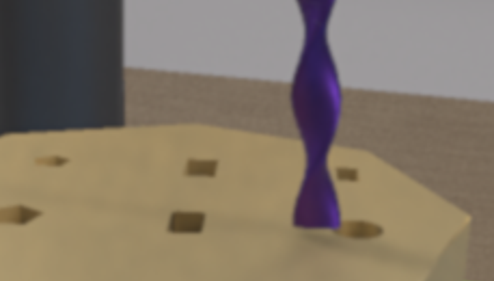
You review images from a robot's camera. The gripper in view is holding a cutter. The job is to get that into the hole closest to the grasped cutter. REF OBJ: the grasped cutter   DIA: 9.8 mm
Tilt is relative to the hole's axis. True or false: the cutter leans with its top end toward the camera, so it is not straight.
False
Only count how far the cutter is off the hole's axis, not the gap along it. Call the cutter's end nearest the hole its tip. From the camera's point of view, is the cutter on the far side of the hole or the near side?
The near side
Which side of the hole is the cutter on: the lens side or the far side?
the lens side
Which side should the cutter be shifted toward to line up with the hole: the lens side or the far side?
the far side
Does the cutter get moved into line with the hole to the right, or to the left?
right
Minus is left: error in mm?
-8.2 mm
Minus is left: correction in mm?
8.2 mm
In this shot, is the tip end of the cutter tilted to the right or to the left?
It's tilted to the right.
